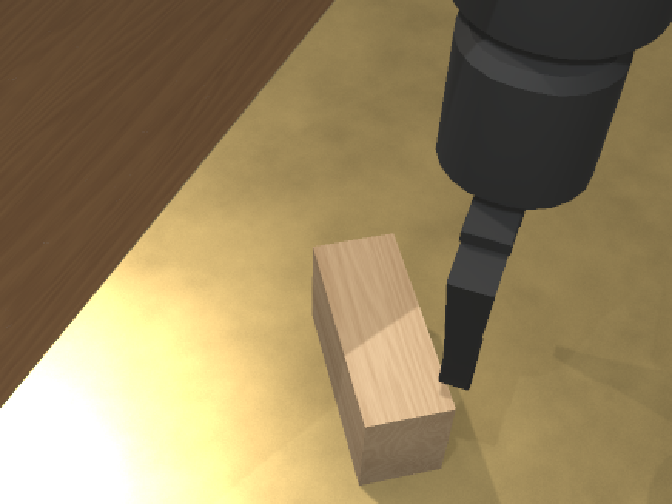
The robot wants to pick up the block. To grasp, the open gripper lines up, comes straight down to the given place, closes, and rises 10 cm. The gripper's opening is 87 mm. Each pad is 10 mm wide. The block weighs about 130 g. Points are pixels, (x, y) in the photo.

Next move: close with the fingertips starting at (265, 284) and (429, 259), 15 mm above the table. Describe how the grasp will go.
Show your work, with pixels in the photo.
Way in: clear.
Between the pads: nothing. They close 6 mm to the side of it.
Answer: The fingers miss it, and close on air.
